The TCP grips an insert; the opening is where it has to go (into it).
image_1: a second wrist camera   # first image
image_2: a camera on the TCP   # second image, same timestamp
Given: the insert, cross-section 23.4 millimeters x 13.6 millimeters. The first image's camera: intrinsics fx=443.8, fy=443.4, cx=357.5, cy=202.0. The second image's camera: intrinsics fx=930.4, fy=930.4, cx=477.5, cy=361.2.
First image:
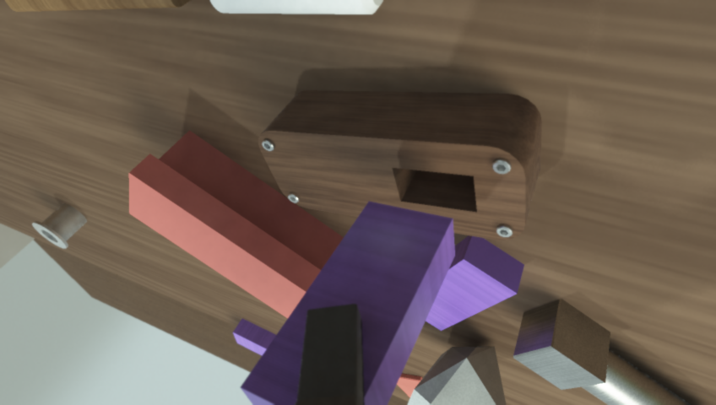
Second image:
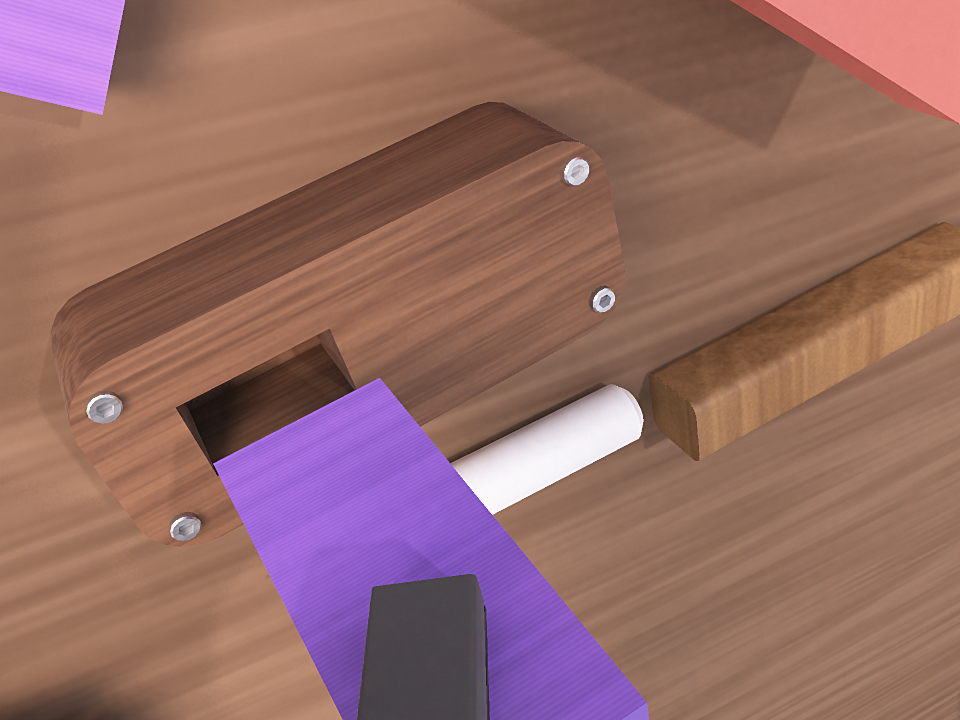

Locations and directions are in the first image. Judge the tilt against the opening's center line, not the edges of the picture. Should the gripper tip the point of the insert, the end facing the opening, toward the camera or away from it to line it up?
Toward the camera
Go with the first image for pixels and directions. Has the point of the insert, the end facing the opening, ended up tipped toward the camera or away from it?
Away from it
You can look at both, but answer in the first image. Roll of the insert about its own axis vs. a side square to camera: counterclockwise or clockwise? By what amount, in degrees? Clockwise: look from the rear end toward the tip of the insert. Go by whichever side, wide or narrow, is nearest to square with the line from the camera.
Counterclockwise, 26°
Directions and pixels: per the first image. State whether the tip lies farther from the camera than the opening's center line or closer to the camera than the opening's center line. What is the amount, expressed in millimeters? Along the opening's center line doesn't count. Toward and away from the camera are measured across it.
Farther, 0.6 mm
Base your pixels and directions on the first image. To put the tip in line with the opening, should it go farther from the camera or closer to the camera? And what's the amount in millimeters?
Closer, 0.6 mm
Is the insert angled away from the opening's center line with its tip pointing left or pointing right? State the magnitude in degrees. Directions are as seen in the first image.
Right, 3°
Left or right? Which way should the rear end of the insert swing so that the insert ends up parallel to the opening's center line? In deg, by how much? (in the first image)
Right, 3°
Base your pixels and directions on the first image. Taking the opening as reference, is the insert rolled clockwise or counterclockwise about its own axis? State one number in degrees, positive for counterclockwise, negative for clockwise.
-2
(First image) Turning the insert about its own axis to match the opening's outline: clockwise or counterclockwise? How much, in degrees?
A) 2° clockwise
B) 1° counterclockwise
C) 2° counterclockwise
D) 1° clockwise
C
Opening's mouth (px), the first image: (434, 189)
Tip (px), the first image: (411, 227)
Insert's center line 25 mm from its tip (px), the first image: (370, 300)
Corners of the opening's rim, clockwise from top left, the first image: (391, 167), (473, 176), (477, 212), (400, 201)
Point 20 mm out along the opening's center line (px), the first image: (409, 241)
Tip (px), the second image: (314, 455)
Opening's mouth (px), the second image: (273, 403)
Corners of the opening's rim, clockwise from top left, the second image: (175, 407), (329, 328), (361, 399), (217, 476)
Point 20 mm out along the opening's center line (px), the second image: (317, 481)
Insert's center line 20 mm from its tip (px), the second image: (377, 553)
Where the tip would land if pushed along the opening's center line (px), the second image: (280, 398)
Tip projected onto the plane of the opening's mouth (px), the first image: (430, 189)
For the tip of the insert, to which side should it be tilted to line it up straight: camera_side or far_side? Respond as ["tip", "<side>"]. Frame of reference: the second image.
["tip", "far_side"]
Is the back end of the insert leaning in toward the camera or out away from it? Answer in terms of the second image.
away
